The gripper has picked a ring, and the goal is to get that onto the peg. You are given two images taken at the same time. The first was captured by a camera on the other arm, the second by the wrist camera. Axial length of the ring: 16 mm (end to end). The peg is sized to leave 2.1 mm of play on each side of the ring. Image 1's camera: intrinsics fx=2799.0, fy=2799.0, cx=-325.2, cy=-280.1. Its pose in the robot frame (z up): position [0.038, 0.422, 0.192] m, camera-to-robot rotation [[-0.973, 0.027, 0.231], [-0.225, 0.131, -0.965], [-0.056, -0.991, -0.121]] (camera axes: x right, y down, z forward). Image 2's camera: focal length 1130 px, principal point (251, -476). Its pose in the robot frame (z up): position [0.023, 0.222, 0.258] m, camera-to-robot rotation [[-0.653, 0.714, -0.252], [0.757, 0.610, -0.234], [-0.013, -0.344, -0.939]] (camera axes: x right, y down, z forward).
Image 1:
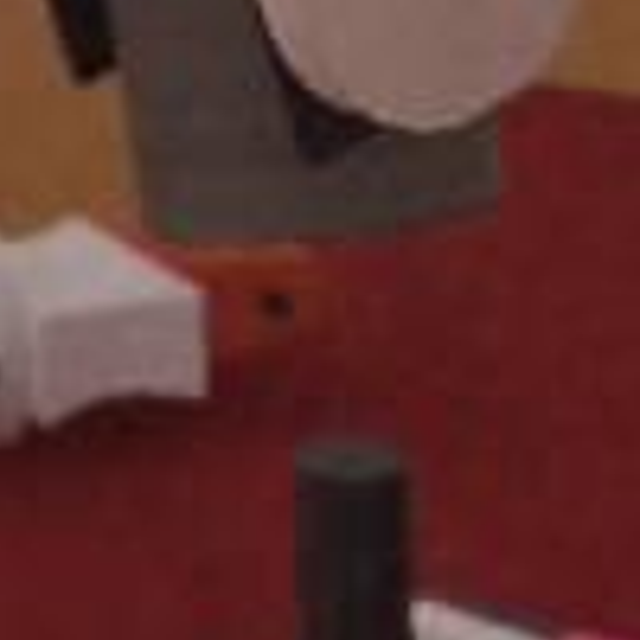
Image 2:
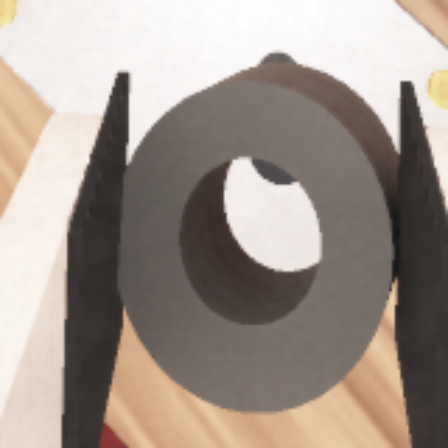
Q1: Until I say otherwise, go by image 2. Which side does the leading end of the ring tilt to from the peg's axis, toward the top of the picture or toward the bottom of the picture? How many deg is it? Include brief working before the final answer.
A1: Leading end at (284, 198)
10 mm back along its center line: (264, 222)
If it were straight, that would be at (286, 223)
The difference has a component of 0.6 px toward the top of the picture
At about 13.2 px/mm, that's 0.6 / 13.2 = 0.0 mm
Its tail end leans asin(0.0 / 10) = 0° that way
Final answer: 0 degrees
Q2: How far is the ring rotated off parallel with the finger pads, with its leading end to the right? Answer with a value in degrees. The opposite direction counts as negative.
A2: 11
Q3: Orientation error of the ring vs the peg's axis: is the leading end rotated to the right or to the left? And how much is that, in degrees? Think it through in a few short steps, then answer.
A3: Leading end at (284, 198)
10 mm back along its center line: (264, 222)
If it were straight, that would be at (286, 223)
The difference has a component of 22.0 px to the left
At about 11.46 px/mm, that's 22.0 / 11.46 = 1.9 mm
Its tail end leans asin(1.9 / 10) = 11° that way, so its leading end points to the right
Final answer: 11 degrees right
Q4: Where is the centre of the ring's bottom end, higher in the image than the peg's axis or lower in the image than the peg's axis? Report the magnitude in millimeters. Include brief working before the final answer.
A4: Leading end at (284, 198), peg at (282, 145)
Gap along the axis ≈ 17.2 mm
Pushed straight on, it lands at (282, 164)
Its miss has a component of 19.2 px toward the bottom of the picture
Scale that way ≈ 10.28 px/mm
Offset = 19.2 / 10.28 = 1.9 mm
Final answer: 1.9 mm lower
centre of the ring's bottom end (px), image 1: (320, 212)
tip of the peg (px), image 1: (350, 456)
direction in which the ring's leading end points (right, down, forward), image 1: [0.14, 0.99, -0.05]
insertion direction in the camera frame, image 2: [0.01, 0.34, 0.94]
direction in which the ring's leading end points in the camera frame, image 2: [0.21, 0.34, 0.92]
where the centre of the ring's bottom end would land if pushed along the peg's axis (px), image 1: (328, 462)
